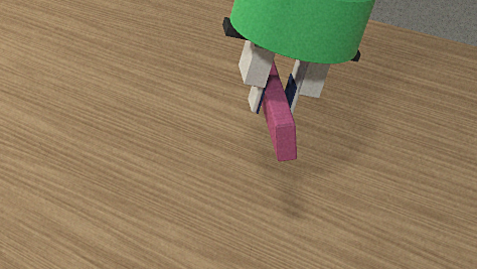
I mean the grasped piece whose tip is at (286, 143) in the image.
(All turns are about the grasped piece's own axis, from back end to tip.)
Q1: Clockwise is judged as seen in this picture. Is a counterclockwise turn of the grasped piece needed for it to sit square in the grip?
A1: No

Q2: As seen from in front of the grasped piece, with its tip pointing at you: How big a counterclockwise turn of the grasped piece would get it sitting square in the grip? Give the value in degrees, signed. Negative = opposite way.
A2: -20
